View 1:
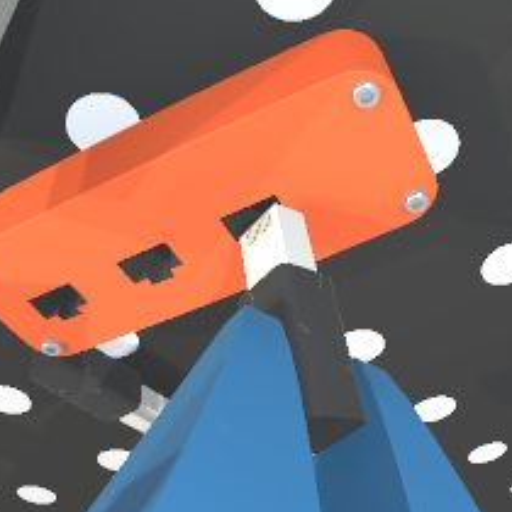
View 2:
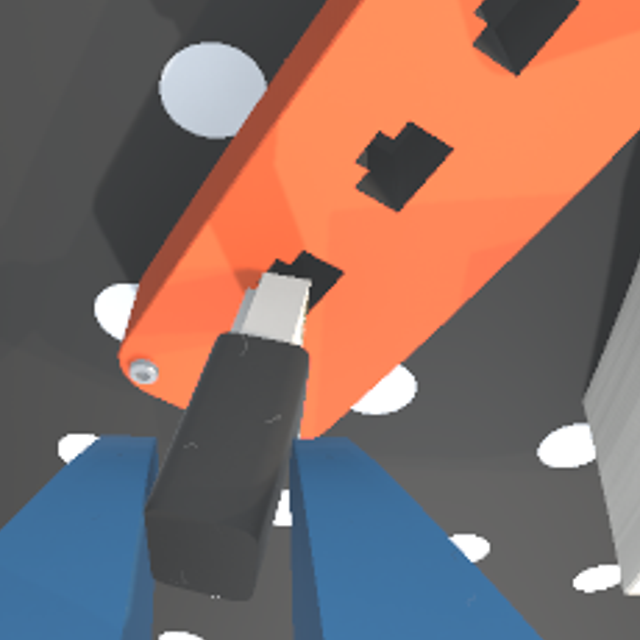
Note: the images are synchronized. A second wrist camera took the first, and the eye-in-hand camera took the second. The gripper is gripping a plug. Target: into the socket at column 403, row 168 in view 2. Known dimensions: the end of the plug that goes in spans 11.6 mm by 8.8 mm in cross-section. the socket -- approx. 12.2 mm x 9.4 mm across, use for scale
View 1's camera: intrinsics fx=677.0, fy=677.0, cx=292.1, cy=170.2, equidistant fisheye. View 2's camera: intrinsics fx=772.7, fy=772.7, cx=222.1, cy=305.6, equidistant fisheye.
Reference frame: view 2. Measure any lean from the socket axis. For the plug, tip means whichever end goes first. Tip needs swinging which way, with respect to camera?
Toward the camera.

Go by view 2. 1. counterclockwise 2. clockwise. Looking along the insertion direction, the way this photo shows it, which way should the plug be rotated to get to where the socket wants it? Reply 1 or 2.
2

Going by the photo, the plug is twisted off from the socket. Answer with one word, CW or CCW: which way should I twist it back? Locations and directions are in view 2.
CW

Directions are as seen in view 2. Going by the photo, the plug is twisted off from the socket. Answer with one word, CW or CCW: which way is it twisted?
CCW

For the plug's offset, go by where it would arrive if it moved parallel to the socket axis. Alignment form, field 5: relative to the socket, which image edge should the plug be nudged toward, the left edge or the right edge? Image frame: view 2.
Right edge

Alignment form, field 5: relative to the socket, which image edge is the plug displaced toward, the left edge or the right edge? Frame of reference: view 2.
Left edge

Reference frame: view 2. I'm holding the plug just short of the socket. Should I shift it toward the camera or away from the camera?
I should shift it toward the camera.

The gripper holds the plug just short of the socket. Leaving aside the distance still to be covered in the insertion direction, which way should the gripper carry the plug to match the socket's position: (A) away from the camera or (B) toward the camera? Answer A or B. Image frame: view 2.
B

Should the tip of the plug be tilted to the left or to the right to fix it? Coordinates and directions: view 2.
The tip should be tilted to the left.

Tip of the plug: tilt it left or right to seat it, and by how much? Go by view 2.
Left by 8°
